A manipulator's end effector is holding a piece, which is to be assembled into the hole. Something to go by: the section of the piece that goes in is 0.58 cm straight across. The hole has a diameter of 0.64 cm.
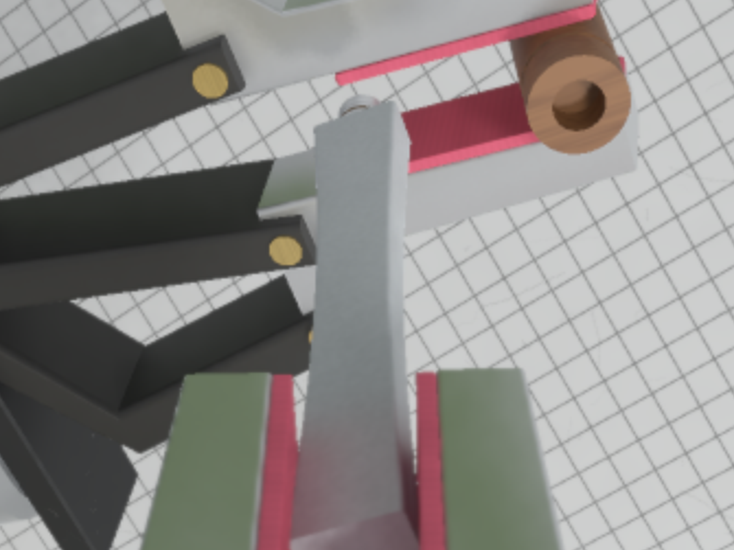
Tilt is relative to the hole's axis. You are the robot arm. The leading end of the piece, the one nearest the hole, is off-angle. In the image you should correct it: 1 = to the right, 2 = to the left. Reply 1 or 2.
2
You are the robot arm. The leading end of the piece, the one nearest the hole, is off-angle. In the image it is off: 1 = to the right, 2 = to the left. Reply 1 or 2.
1
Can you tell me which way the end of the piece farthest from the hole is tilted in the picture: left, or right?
Left
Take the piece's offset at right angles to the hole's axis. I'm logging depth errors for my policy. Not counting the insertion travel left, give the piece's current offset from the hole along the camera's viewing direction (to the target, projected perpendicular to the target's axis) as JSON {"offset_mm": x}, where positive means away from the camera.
{"offset_mm": -5.5}
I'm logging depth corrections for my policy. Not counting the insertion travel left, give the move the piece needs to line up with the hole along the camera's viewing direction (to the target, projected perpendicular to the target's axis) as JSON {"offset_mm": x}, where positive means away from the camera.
{"offset_mm": 5.5}
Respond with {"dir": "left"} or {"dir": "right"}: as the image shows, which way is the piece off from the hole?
{"dir": "left"}
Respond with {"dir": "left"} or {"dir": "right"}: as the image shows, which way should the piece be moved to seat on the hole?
{"dir": "right"}
